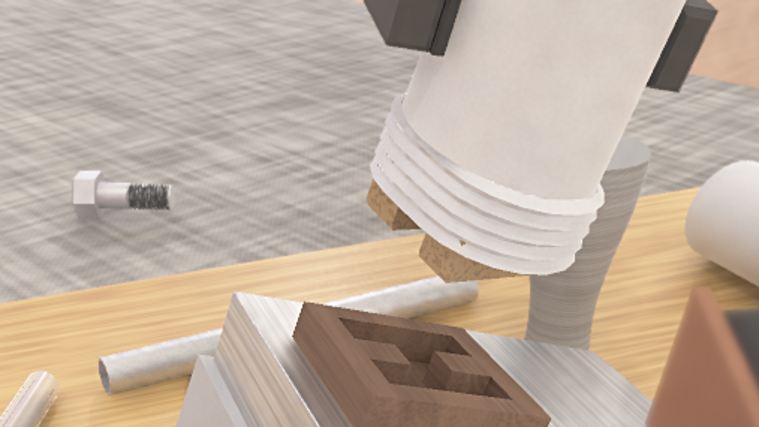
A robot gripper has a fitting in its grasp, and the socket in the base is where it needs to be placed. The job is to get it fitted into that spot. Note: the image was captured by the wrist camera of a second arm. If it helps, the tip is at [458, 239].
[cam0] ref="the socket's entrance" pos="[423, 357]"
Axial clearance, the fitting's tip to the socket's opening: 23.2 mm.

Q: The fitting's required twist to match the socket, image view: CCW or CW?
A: CW

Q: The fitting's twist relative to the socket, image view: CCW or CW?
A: CCW

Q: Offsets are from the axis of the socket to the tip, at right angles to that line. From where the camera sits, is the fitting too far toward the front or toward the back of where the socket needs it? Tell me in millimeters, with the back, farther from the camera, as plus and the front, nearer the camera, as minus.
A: +3 mm

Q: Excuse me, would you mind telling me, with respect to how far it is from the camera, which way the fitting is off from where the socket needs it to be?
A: Too far from the camera

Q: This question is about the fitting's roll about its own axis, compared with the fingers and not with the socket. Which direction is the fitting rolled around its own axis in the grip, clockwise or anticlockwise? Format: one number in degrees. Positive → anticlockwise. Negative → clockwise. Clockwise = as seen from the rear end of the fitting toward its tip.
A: +21

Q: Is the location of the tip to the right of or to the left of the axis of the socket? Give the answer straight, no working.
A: left

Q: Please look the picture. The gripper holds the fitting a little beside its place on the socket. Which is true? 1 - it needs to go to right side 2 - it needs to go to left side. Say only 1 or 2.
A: 1

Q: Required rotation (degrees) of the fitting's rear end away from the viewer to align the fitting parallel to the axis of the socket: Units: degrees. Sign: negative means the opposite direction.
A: +12

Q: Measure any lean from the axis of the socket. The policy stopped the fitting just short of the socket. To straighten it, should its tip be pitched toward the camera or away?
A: Its tip should be pitched toward the camera.

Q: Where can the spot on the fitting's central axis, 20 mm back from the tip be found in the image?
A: [499, 142]

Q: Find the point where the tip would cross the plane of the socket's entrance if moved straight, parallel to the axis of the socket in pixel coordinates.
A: [415, 348]
